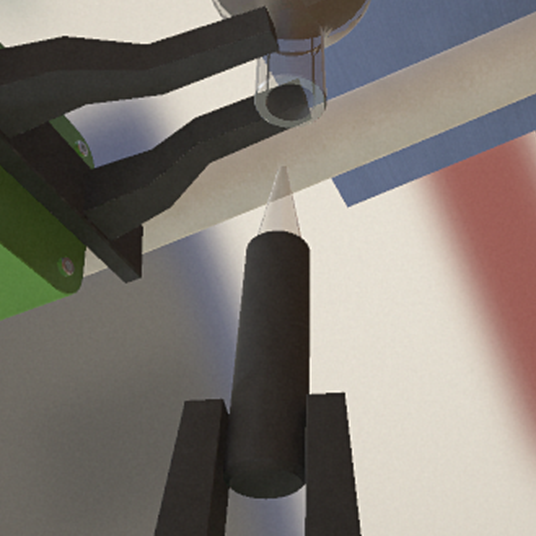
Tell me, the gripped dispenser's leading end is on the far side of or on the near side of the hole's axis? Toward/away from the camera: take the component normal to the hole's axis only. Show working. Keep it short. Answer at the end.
Tip at (282, 169), hole at (290, 103)
Gap along the axis ≈ 15.7 mm
Pushed straight in, it lands at (283, 120)
Its miss has a component of 17.2 px to the far side
Scale that way ≈ 3.11 px/mm
Offset = 17.2 / 3.11 = 5.5 mm
Answer: far side

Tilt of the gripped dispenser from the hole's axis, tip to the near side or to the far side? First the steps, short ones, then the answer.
Tip at (282, 169)
50 mm back along its center line: (272, 365)
If it were straight, that would be at (279, 383)
The difference has a component of 15.5 px to the near side
At about 2.45 px/mm, that's 15.5 / 2.45 = 6.3 mm
Its back end leans asin(6.3 / 50) = 7° that way, so its tip points to the far side
Answer: far side

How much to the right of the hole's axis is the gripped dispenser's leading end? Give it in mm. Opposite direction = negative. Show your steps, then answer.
Tip at (282, 169), hole at (290, 103)
Gap along the axis ≈ 15.7 mm
Pushed straight in, it lands at (283, 120)
Its miss has a component of 6.9 px left
Scale that way ≈ 4.25 px/mm
Offset = 6.9 / 4.25 = 1.6 mm
Answer: -1.6

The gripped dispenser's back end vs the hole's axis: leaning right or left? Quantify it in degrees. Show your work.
Tip at (282, 169)
50 mm back along its center line: (272, 365)
If it were straight, that would be at (279, 383)
The difference has a component of 7.2 px left
At about 5.9 px/mm, that's 7.2 / 5.9 = 1.2 mm
Its back end leans asin(1.2 / 50) = 1° that way, so its tip points right
Answer: left, 1°
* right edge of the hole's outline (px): (315, 103)
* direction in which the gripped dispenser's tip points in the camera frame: [-0.03, -0.69, 0.73]
